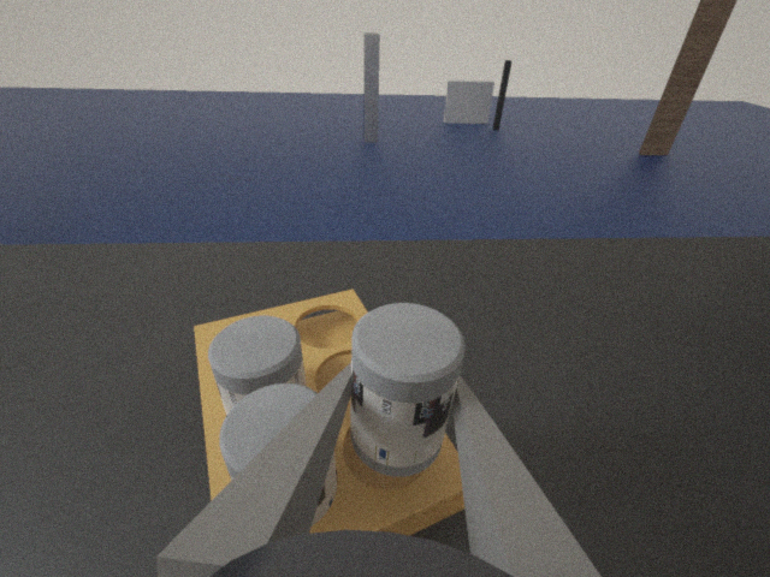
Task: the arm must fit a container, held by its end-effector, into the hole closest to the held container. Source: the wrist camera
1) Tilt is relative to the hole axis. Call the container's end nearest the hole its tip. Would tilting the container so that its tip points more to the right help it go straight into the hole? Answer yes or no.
yes
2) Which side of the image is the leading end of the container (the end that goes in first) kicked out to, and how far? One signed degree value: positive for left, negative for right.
1.5°
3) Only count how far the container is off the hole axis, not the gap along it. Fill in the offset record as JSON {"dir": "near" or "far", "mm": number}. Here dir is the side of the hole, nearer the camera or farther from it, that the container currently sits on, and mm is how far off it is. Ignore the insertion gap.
{"dir": "near", "mm": 4}
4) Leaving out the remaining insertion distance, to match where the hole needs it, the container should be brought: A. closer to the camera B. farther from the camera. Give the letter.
B
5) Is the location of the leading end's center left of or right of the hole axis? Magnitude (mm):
4 mm right
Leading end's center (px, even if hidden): (396,434)
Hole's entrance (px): (386,445)
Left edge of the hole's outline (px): (343,441)
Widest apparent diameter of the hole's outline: 89 px
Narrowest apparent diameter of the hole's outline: 80 px
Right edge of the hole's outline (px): (431,449)
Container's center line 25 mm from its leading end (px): (400,403)
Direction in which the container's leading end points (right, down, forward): [-0.06, 0.81, 0.59]
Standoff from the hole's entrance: 16 mm
